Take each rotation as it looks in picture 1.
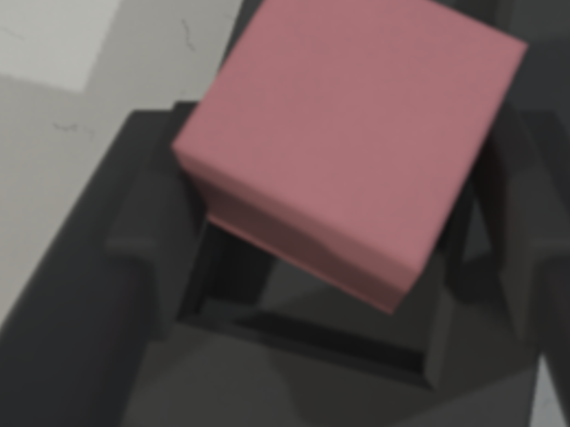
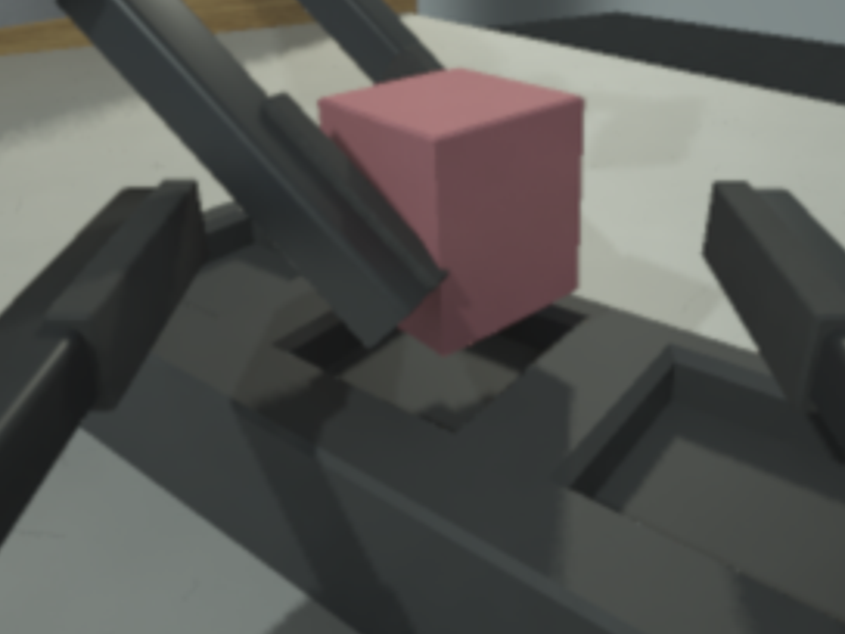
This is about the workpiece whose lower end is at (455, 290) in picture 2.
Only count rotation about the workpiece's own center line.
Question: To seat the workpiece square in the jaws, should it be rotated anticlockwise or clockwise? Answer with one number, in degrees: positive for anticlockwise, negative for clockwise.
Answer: 26.8
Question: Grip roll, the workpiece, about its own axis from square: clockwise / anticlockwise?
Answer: Clockwise
